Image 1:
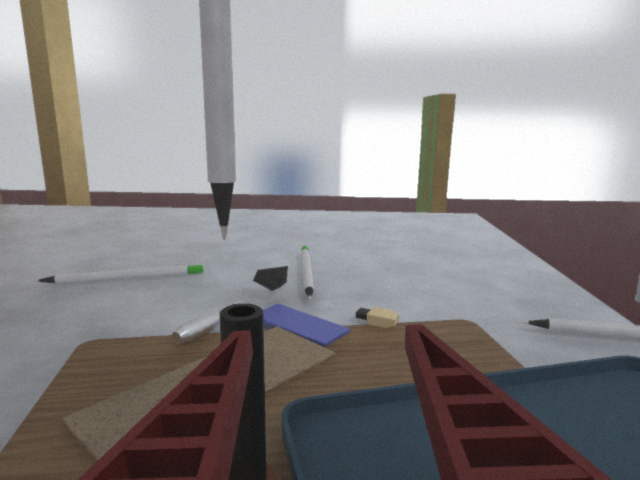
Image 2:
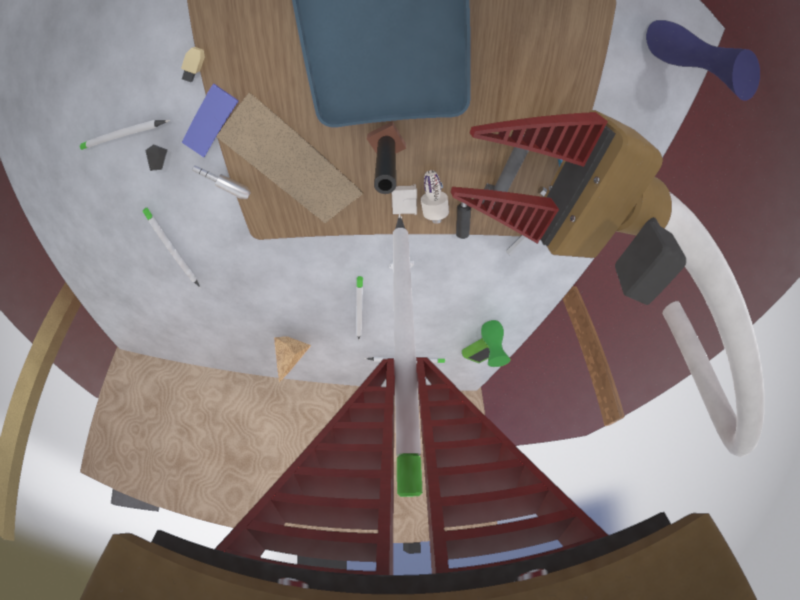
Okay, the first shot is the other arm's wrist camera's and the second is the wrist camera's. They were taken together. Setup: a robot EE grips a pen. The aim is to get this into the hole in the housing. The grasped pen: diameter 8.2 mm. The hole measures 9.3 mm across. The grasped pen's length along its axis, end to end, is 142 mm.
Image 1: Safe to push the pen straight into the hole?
Not yet. Move the pen 4.5 mm right and 8.5 mm away from the camera. Then slide it straight in.
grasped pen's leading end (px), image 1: (224, 239)
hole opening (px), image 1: (241, 311)
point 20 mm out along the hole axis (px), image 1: (239, 254)
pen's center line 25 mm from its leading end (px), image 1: (221, 155)
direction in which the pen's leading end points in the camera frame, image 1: [-0.01, 0.97, 0.26]
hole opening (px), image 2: (385, 185)
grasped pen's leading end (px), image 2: (399, 214)
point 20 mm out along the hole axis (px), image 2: (384, 201)
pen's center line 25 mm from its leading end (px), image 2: (400, 242)
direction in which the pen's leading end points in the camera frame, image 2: [-0.02, -0.78, 0.63]
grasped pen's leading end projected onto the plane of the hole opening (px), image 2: (398, 190)
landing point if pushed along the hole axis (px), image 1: (227, 323)
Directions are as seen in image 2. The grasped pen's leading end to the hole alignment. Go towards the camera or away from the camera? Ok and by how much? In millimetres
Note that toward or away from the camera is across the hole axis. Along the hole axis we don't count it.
4.2 mm towards
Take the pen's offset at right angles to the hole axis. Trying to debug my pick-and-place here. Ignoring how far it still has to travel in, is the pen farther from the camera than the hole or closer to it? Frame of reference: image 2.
Farther
